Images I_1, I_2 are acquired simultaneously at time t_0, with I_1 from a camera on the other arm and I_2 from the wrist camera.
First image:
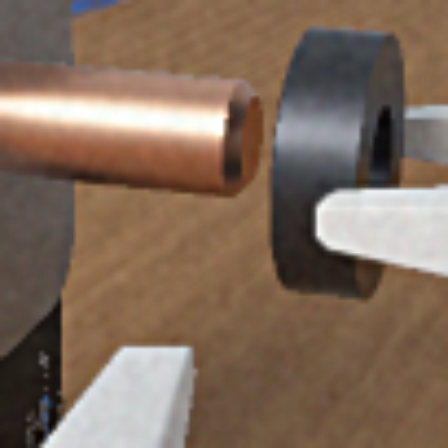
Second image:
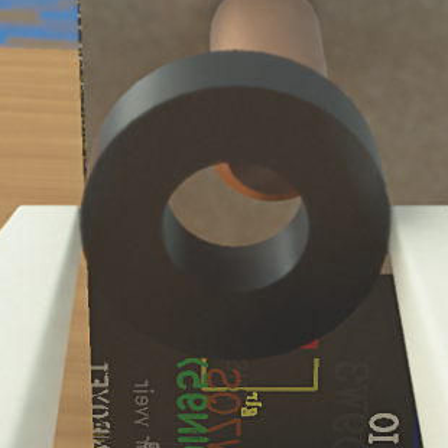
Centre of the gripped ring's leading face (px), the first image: (301, 159)
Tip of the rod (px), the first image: (252, 140)
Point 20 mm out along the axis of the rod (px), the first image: (401, 154)
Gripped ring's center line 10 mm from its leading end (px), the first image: (378, 166)
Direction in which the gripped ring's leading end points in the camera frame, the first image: [-0.98, -0.10, 0.17]
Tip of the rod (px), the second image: (273, 151)
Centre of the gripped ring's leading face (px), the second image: (234, 185)
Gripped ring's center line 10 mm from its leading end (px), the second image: (235, 226)
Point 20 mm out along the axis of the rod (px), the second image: (279, 231)
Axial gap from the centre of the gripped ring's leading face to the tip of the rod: 8 mm
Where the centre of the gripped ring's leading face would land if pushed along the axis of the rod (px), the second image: (234, 155)
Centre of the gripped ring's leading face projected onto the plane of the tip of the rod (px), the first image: (242, 154)
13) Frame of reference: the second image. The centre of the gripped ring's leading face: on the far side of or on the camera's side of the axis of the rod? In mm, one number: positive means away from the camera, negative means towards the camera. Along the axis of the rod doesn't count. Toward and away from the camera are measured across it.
0
